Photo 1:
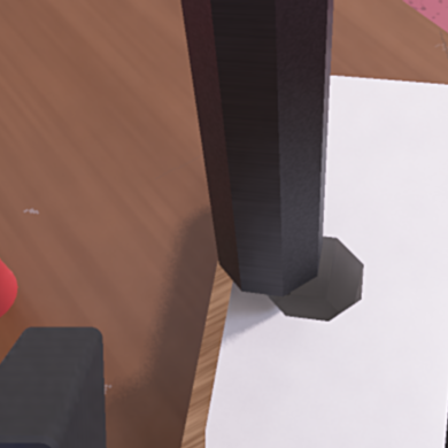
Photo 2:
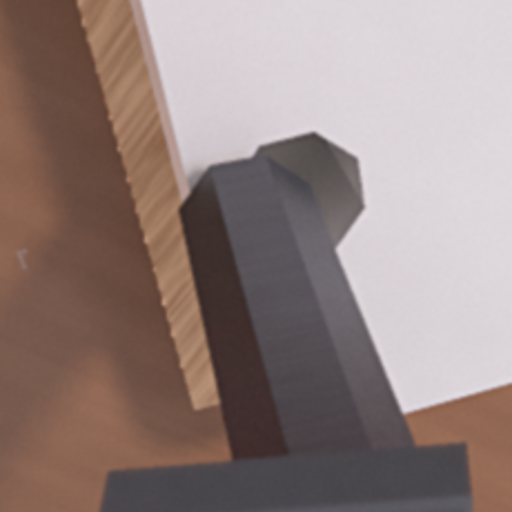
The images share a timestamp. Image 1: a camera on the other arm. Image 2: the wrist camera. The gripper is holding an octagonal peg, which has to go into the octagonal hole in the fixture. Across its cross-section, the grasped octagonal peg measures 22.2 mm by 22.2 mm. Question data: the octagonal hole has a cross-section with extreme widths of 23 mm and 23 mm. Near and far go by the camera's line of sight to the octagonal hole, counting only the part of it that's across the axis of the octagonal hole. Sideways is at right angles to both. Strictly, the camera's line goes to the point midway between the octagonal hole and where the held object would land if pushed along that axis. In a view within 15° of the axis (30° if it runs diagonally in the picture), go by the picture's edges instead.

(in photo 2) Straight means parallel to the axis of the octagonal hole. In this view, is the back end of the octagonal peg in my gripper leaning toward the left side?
Yes

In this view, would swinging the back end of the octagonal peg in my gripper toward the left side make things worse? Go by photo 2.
Yes

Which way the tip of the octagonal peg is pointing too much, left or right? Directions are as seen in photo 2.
It points too much to the right.

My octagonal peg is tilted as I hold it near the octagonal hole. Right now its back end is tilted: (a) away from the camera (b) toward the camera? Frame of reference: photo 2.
b

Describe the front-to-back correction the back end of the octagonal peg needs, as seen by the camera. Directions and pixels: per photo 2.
Leaning away from the camera

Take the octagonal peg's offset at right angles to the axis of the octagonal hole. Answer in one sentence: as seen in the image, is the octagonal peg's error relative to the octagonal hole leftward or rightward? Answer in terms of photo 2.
Its error is leftward.
